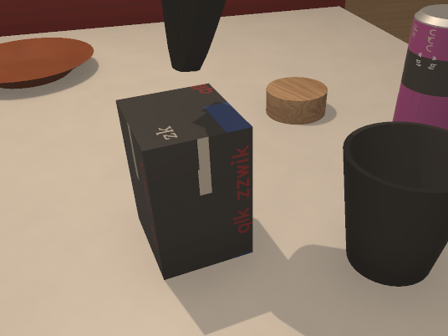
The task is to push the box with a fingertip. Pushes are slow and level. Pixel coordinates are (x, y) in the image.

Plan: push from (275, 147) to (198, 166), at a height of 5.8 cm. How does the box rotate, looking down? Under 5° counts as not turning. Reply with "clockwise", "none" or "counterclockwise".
none
